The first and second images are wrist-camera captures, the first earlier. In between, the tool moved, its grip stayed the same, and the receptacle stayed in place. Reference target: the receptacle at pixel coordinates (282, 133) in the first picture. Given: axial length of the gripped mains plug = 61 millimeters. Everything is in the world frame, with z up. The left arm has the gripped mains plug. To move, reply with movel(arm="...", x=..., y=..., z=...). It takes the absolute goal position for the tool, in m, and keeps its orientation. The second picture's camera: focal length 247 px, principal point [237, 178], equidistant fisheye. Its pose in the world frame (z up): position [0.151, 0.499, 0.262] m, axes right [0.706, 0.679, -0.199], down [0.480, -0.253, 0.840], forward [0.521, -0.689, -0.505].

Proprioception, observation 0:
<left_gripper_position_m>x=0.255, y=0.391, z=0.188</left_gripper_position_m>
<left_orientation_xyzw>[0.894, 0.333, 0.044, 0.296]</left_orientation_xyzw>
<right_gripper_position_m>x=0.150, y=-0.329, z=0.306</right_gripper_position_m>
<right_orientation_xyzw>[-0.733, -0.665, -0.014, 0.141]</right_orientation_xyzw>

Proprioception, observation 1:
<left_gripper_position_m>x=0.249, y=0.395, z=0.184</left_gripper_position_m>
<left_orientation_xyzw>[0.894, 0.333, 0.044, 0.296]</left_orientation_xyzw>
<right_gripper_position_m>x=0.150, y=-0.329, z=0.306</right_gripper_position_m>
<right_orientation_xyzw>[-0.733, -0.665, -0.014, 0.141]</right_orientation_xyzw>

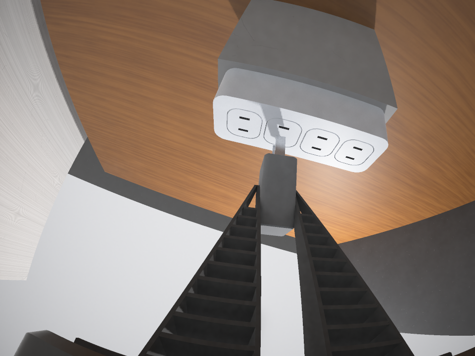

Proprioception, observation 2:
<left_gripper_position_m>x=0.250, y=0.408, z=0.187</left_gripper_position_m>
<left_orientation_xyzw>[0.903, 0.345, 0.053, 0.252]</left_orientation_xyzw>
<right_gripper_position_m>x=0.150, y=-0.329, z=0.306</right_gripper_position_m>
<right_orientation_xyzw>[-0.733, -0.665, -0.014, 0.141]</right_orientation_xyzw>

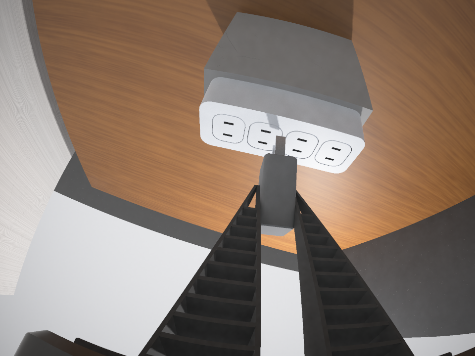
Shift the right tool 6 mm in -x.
movel(arm="right", x=0.144, y=-0.329, z=0.306)
